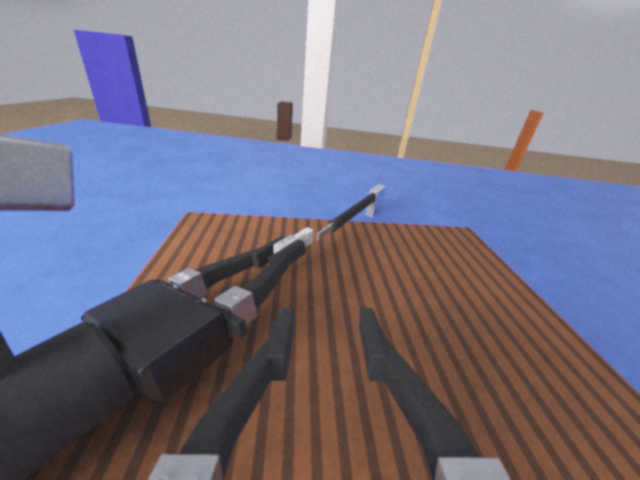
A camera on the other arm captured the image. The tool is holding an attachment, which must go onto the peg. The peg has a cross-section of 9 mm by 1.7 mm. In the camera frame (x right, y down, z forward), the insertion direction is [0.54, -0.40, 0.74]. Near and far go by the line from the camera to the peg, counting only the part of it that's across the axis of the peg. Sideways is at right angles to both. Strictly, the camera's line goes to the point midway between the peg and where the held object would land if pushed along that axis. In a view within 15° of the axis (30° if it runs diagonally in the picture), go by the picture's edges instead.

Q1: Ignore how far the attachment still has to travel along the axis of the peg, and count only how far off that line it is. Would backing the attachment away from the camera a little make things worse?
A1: Yes

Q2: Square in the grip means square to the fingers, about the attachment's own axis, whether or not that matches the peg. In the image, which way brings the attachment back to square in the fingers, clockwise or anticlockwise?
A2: anticlockwise

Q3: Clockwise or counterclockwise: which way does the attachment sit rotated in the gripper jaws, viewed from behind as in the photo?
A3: Clockwise

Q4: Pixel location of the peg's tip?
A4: (317, 236)

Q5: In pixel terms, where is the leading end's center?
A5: (309, 235)

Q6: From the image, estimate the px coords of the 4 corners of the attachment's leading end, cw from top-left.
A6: (307, 227), (313, 229), (312, 242), (306, 240)

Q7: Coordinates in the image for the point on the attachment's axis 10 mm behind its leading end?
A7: (303, 238)

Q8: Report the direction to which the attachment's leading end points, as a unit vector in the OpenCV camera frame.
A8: [0.57, -0.39, 0.72]

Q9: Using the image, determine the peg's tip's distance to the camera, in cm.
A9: 28.6 cm

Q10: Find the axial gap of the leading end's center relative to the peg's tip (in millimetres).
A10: 5.3 mm

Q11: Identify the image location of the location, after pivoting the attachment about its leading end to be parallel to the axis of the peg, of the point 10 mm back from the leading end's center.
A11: (303, 239)

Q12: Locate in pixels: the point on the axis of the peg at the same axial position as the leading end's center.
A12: (314, 239)

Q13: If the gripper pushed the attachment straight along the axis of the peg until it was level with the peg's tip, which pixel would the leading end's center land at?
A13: (312, 233)
